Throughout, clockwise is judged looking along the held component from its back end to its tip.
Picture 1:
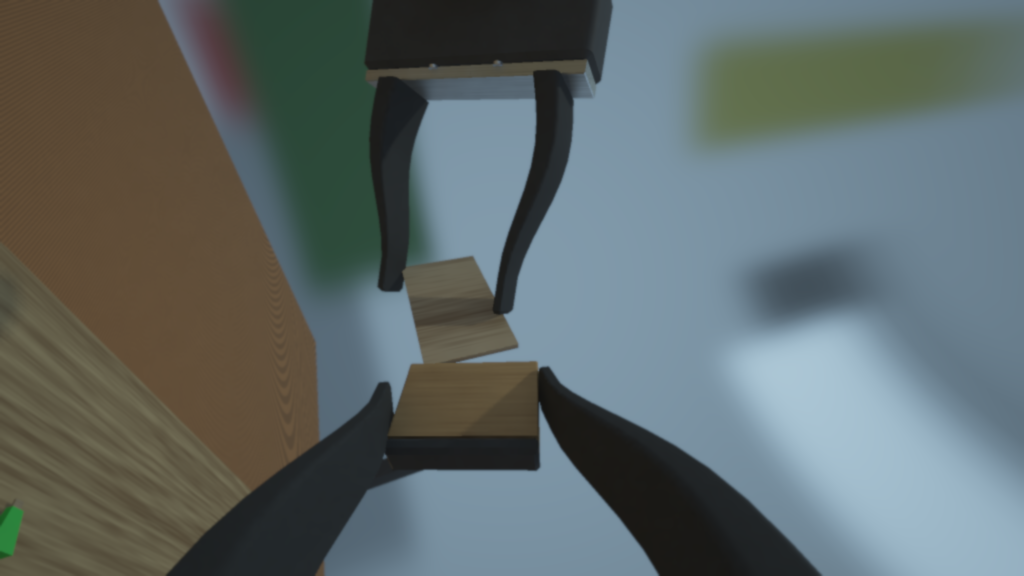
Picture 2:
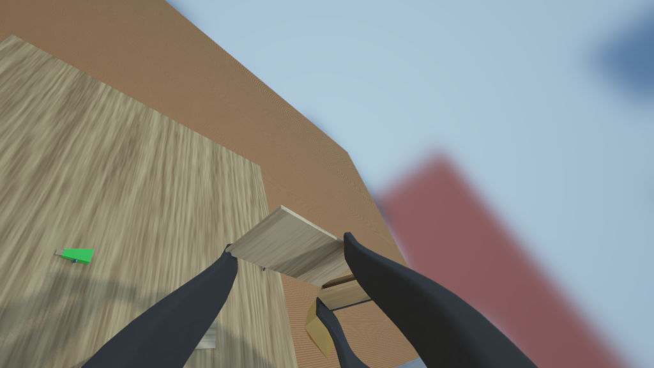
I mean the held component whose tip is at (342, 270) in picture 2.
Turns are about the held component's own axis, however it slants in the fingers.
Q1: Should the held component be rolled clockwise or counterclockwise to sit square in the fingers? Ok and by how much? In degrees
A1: Clockwise, 7°
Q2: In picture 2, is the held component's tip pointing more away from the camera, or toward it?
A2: Away
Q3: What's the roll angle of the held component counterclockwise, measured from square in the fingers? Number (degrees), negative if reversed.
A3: 7
